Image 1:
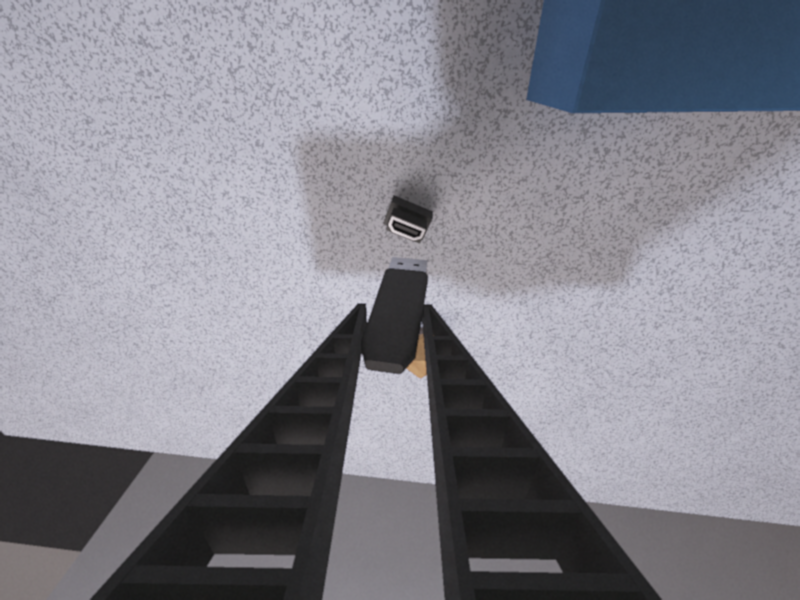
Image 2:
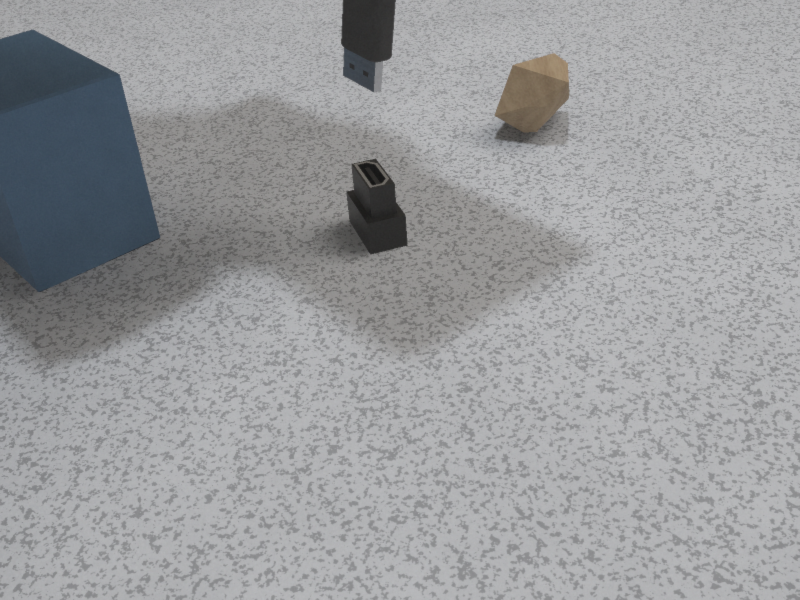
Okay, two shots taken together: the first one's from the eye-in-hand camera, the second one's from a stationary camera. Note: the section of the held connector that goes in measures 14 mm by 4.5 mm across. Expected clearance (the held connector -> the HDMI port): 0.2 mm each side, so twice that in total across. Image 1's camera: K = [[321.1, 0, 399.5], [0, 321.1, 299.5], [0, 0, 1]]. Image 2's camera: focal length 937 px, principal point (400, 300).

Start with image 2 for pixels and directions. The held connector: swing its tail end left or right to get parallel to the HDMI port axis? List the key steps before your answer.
Tip at (364, 83)
20 mm back along its center line: (368, 12)
If it were straight, that would be at (357, 12)
The difference has a component of 10.3 px right
At about 3.71 px/mm, that's 10.3 / 3.71 = 2.8 mm
Its tail end leans asin(2.8 / 20) = 8° that way, so its tip points left
Answer: Left

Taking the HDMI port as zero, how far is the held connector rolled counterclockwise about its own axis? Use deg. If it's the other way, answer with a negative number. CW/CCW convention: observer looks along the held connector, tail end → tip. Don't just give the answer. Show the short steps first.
Across its tip, its midline runs from (358, 84) to (370, 81)
Matched to the HDMI port, that would run from (356, 83) to (371, 82)
So it's rolled about 21° counterclockwise
Answer: 21

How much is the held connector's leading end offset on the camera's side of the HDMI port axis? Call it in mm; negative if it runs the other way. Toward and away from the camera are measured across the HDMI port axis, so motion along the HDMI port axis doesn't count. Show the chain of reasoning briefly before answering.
Image 2: tip at (364, 83), HDMI port at (372, 173)
Image 1: tip at (409, 262), HDMI port at (406, 229)
Let g be the gap along the axis, d the offset away from image 2's camera, and s the offset to the right in image 2
s ≈ 0.0 mm
In image 2 it looks 25.3 mm out along the axis: 0.89 g + 0.46 d = 25.3
In image 1 it looks 3.7 mm across the axis (right is positive): 0.88 d - 0.47 s = 3.7
Solving: g = 26.3 mm, d = 4.2 mm
Answer: -4.2
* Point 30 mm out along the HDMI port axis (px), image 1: (400, 261)
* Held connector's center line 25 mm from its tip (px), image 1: (399, 305)
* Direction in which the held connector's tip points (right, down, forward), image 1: [0.17, -0.66, 0.73]
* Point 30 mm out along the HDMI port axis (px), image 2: (363, 76)
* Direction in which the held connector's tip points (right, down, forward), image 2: [-0.08, 0.82, 0.57]
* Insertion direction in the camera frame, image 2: [0.06, 0.81, 0.58]
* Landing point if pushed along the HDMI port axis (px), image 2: (371, 166)
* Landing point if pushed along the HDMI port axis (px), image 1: (413, 235)

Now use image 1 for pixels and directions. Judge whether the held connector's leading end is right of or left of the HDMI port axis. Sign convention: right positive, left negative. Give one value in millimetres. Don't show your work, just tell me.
3.7

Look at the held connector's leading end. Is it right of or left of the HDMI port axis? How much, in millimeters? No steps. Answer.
Right, 3.7 mm

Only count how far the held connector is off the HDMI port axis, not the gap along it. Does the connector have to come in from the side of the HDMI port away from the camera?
Yes

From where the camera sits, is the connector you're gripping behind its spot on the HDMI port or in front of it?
Behind
